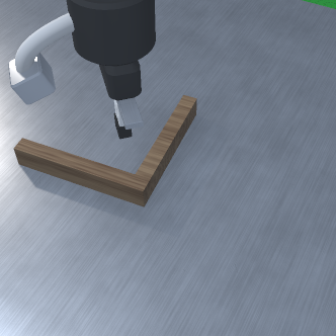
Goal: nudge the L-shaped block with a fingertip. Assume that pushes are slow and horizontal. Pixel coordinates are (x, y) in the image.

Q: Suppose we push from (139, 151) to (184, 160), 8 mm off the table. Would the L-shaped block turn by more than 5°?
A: Yes
